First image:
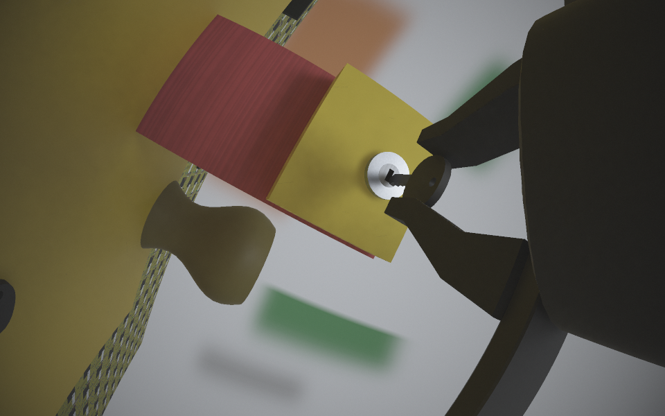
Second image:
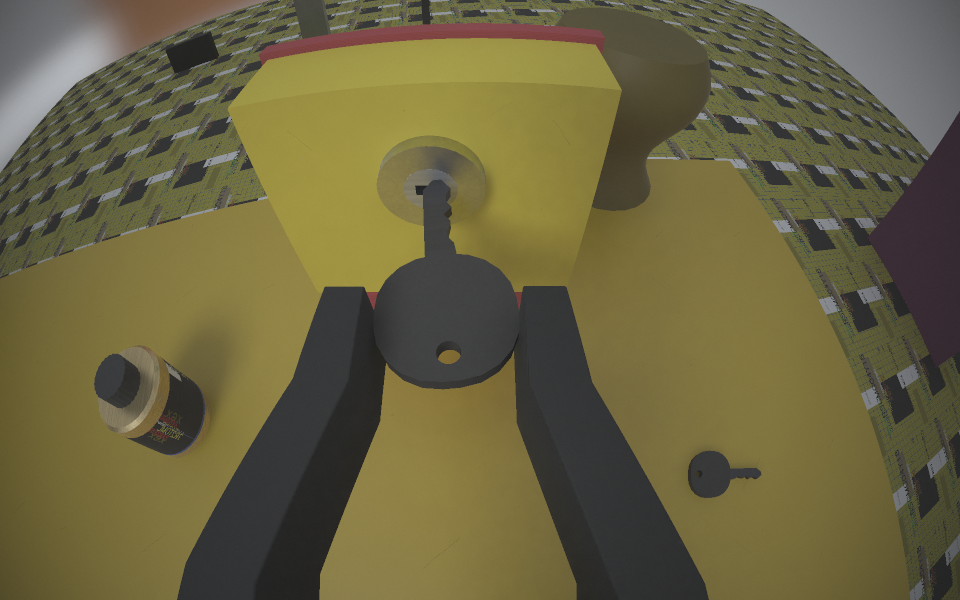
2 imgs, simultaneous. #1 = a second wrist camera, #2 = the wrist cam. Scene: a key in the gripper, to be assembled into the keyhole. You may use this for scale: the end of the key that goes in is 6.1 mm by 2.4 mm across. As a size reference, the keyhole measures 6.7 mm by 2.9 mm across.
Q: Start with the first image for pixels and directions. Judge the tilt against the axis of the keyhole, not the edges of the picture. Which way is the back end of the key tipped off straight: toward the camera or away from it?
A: The back end is tipped toward the camera.
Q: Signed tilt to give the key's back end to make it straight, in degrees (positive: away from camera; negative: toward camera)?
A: +4°
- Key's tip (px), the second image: (437, 183)
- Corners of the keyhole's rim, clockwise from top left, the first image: (389, 168), (394, 171), (388, 182), (384, 179)
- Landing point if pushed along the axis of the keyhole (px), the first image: (391, 180)
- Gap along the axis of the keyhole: 0 mm
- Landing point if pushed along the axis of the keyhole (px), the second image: (437, 183)
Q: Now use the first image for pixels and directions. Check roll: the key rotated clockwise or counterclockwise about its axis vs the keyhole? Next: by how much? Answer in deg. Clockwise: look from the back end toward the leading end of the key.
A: 0 deg
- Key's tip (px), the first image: (391, 180)
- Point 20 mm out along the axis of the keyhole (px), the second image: (422, 260)
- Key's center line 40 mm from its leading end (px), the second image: (448, 353)
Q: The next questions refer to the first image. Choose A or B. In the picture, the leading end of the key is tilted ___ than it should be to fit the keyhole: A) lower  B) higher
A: B
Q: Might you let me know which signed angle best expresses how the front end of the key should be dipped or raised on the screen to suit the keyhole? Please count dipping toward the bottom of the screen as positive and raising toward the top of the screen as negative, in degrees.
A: +4°
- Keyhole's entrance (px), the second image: (430, 189)
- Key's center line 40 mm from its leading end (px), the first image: (434, 184)
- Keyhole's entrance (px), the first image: (389, 175)
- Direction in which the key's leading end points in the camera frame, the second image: [-0.11, -0.85, 0.52]
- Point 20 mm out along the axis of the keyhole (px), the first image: (410, 172)
